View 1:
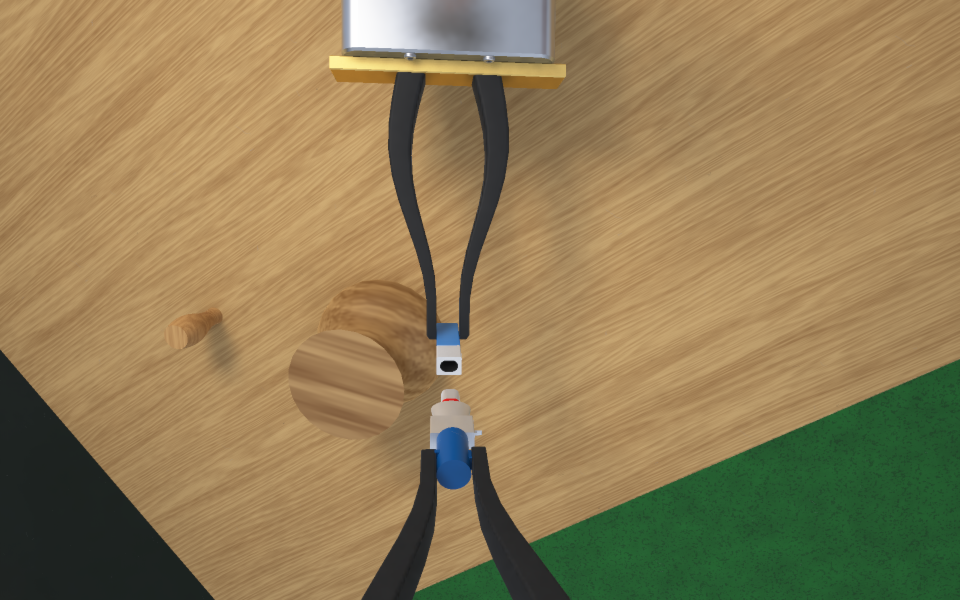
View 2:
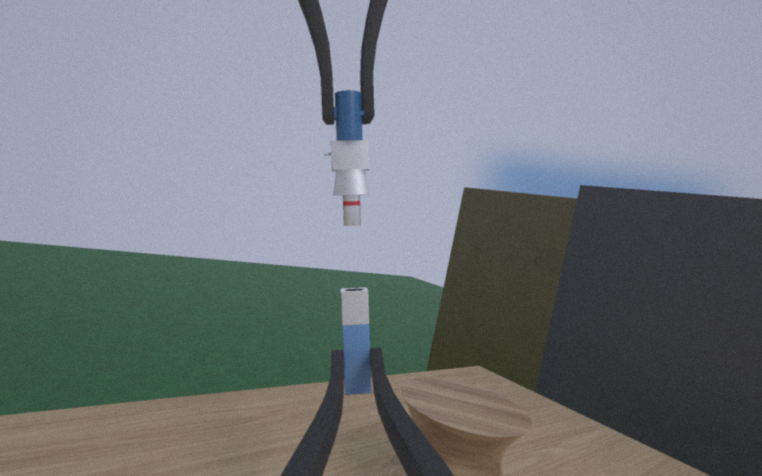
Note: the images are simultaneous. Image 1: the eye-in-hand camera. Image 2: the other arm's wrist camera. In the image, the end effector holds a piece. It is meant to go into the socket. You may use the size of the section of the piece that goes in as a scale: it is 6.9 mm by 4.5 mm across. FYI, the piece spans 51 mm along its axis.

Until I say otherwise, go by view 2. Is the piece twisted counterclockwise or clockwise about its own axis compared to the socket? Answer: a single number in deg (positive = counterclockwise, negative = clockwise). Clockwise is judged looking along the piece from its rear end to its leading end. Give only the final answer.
0
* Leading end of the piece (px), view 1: (450, 394)
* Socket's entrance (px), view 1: (449, 366)
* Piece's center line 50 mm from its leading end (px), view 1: (453, 473)
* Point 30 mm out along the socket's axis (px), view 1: (451, 400)
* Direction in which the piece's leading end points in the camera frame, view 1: [-0.07, -0.31, 0.95]
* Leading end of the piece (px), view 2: (352, 225)
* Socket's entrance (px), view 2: (354, 289)
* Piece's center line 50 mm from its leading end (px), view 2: (348, 95)
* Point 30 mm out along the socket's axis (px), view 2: (351, 214)
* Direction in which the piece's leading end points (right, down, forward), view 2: [0.03, 1.00, 0.07]
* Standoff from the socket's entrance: 26 mm
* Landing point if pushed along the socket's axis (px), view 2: (354, 289)
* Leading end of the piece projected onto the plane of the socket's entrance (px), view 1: (448, 365)
